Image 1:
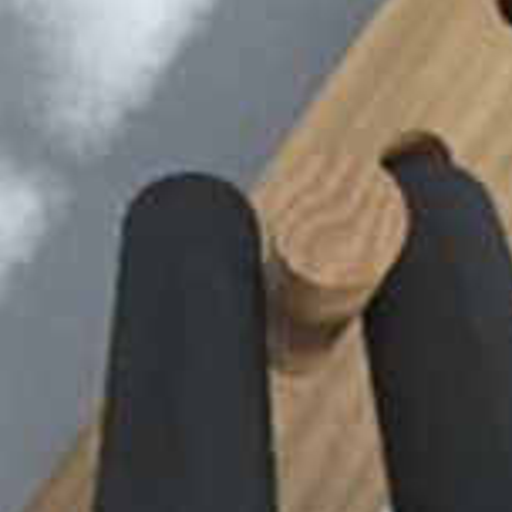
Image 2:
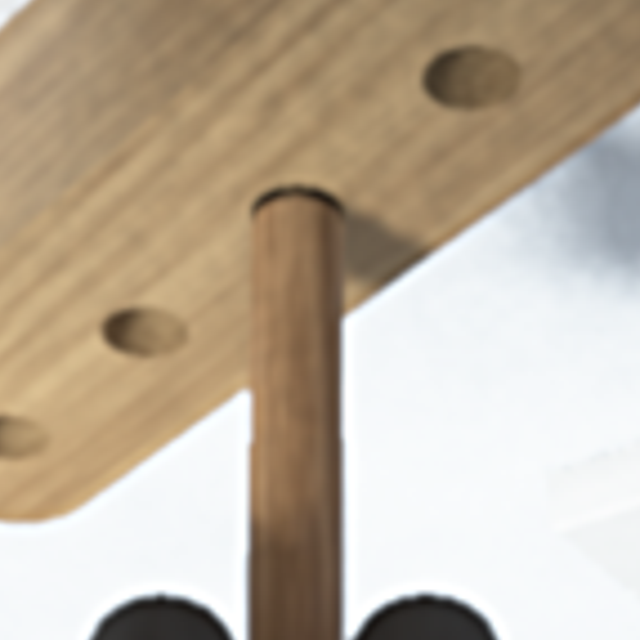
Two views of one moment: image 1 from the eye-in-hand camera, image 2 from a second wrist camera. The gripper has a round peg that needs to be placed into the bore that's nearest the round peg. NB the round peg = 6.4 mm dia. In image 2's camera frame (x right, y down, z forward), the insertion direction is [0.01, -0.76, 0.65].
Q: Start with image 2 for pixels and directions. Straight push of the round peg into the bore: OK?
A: Yes. It's lined up and straight, so slide it straight in.
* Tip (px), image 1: [297, 338]
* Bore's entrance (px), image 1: [296, 338]
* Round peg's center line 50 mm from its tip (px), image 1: [319, 275]
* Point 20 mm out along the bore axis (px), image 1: [303, 318]
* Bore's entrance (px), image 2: [297, 213]
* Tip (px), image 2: [297, 225]
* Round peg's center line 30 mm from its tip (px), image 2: [295, 616]
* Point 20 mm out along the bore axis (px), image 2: [296, 460]
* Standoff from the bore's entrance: 1.1 mm
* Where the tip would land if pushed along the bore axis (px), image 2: [297, 212]
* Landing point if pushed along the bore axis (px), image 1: [296, 339]
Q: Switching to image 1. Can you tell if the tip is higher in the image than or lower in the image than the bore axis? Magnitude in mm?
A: Lower, 0.1 mm
